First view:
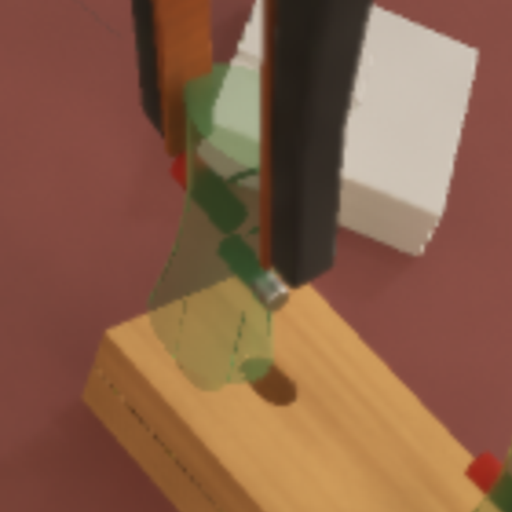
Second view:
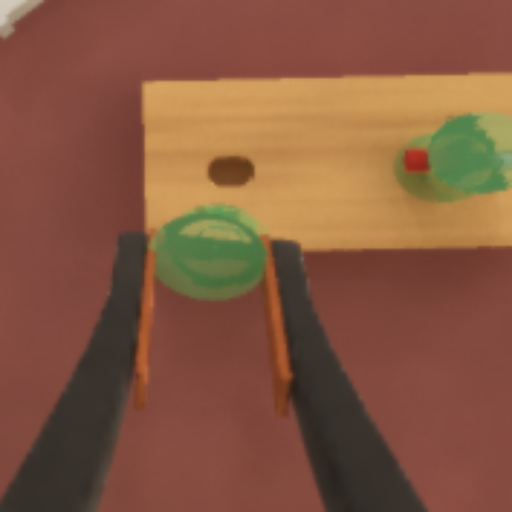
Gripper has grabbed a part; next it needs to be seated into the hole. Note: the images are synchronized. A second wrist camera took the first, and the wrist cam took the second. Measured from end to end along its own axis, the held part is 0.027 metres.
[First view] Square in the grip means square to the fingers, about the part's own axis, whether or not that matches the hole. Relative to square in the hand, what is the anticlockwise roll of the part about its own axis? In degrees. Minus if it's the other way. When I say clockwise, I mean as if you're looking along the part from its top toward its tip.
-3

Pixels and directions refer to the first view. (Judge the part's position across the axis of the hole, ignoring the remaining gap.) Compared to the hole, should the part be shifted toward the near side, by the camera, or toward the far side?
Toward the far side, 7.1 mm.

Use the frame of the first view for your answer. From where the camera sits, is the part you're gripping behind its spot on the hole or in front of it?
In front

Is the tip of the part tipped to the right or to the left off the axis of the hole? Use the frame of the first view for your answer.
Right

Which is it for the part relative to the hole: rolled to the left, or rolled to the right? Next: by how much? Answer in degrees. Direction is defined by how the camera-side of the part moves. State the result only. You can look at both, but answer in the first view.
Left, 7°
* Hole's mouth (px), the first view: [268, 379]
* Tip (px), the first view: [201, 369]
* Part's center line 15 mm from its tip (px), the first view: [230, 238]
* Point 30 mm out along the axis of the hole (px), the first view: [392, 127]
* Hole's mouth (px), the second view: [230, 171]
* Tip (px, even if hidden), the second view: [222, 239]
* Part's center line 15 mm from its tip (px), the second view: [215, 248]
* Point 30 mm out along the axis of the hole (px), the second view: [244, 151]
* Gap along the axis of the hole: 4.6 mm
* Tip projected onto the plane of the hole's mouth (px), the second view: [221, 239]
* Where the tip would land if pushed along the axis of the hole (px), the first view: [186, 403]

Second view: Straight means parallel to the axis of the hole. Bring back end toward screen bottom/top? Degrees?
Toward screen top, 5°

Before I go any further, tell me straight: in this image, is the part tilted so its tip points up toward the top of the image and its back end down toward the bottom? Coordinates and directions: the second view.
Yes
